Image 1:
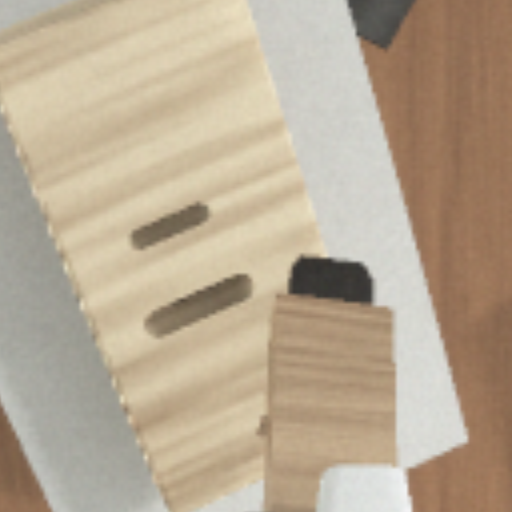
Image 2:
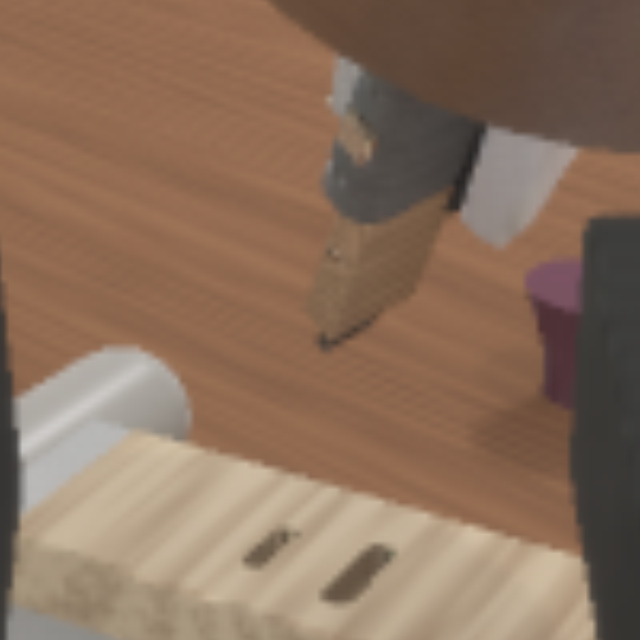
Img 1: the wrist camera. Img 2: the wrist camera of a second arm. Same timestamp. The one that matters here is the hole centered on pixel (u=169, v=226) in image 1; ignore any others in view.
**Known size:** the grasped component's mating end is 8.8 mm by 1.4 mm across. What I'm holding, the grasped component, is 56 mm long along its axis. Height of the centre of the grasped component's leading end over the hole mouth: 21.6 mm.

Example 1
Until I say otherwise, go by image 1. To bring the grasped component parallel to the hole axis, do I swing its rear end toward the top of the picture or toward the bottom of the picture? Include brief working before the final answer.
Tip at (331, 262)
20 mm back along its center line: (330, 420)
If it were straight, that would be at (407, 332)
The difference has a component of 93.0 px toward the bottom of the picture
At about 9.74 px/mm, that's 93.0 / 9.74 = 9.5 mm
Its rear end leans asin(9.5 / 20) = 28° that way, so its tip points toward the top of the picture
Final answer: up
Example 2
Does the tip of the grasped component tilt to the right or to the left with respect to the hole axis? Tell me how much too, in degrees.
18 degrees right
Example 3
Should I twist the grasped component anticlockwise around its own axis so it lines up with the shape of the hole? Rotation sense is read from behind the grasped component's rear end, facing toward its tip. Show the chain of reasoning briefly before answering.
Across its tip, its midline runs from (299, 257) to (363, 266)
Matched to the hole, that would run from (299, 266) to (364, 258)
So it's rolled about 23° clockwise
Final answer: yes
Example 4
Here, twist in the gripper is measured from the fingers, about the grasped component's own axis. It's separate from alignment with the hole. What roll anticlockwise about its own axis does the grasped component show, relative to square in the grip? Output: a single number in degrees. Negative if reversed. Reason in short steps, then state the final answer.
Across its tip, its midline runs from (299, 257) to (363, 266)
Square in the fingers, that would run from (298, 262) to (364, 262)
So it's rolled about 11° clockwise
Final answer: -11
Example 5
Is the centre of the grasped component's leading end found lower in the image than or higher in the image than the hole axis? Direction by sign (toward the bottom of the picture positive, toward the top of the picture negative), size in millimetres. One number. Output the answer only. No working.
-1.3
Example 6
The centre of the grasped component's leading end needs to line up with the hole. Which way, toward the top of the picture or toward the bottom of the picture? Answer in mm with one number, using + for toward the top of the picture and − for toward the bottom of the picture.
-1.3
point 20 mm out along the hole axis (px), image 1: (218, 283)
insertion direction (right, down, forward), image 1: [-0.35, -0.51, 0.78]
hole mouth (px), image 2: (270, 547)
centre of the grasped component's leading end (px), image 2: (346, 335)
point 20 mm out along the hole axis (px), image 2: (279, 382)
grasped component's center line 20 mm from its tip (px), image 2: (384, 237)
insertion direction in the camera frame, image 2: [-0.06, 0.94, 0.35]
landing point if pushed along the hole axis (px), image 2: (334, 507)
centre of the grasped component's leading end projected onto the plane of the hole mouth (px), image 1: (267, 203)
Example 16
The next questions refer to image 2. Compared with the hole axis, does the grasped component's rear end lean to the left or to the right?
right
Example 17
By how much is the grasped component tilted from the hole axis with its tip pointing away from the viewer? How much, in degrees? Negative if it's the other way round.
34
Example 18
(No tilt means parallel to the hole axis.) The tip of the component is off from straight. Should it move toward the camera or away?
toward
